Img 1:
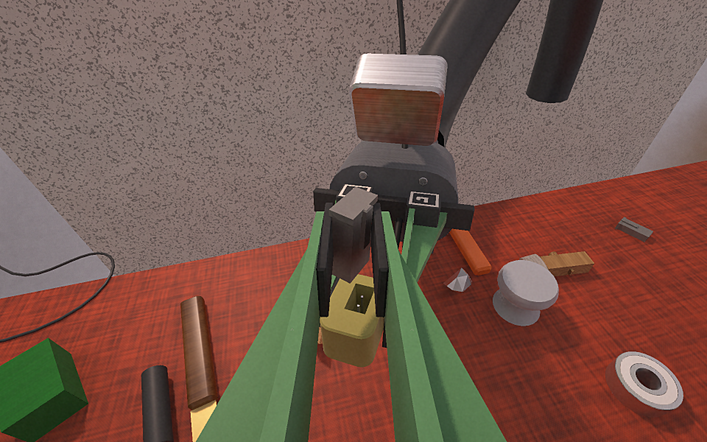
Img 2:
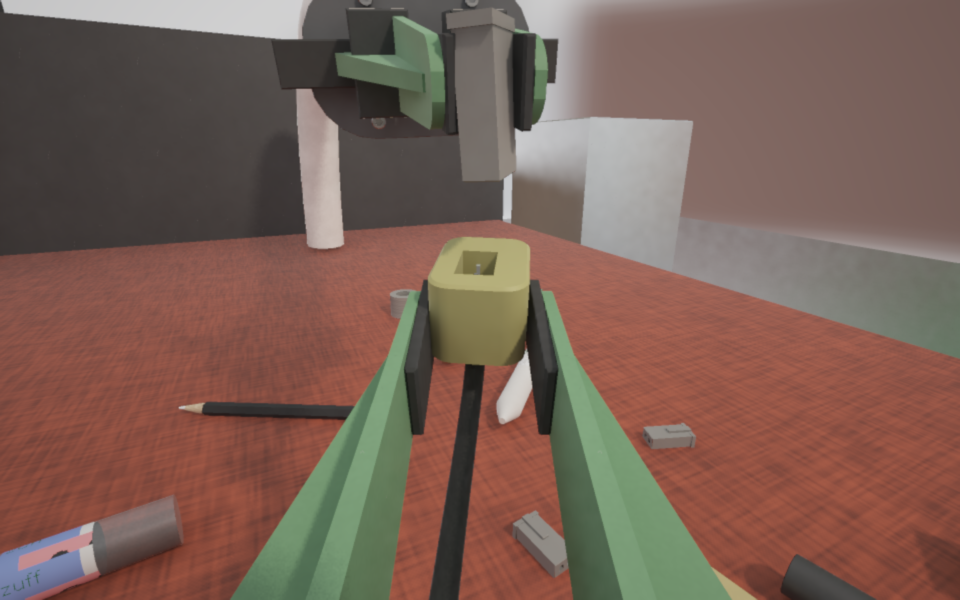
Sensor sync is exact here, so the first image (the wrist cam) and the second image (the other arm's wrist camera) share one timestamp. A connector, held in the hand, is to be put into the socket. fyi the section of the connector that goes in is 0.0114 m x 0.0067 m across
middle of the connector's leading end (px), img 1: [350, 267]
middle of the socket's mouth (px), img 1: [360, 298]
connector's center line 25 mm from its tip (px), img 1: [354, 202]
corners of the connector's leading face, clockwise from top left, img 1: [351, 252], [369, 260], [350, 284], [331, 274]
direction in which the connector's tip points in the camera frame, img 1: [-0.04, 0.78, 0.62]
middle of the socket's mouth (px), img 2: [477, 262]
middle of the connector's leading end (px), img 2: [491, 176]
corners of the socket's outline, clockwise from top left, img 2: [462, 250], [498, 252], [493, 275], [453, 273]
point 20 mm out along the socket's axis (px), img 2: [477, 155]
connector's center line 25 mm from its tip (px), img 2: [482, 16]
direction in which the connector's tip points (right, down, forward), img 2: [0.06, 0.91, 0.41]
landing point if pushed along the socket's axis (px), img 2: [489, 257]
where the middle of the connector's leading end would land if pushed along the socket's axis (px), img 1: [351, 302]
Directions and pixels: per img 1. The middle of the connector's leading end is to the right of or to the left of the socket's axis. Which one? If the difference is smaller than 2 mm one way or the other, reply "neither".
left
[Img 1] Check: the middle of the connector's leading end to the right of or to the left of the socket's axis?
left
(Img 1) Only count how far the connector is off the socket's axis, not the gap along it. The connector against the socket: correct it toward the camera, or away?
away
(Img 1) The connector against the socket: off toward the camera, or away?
toward the camera
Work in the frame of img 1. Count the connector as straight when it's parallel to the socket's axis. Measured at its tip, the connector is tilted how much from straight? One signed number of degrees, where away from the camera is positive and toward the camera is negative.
+3°
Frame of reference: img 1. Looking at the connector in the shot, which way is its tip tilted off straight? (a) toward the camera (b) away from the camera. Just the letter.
b
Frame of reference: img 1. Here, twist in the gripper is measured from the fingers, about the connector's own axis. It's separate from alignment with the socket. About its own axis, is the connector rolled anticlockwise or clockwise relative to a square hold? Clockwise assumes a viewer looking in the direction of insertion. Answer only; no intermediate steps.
clockwise
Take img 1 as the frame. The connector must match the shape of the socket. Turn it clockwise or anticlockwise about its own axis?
anticlockwise
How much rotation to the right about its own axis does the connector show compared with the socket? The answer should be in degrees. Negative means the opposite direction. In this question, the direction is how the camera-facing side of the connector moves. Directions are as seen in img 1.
-13
